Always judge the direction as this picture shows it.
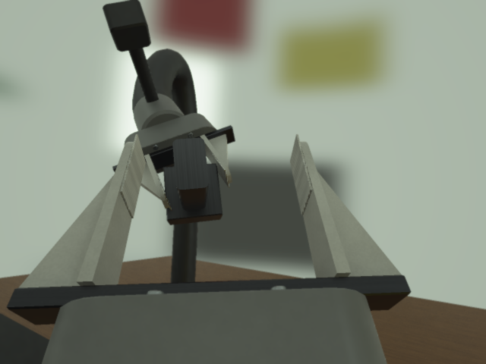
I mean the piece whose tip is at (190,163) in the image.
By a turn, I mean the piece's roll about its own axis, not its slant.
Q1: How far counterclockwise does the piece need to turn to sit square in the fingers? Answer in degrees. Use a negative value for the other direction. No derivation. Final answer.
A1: 17
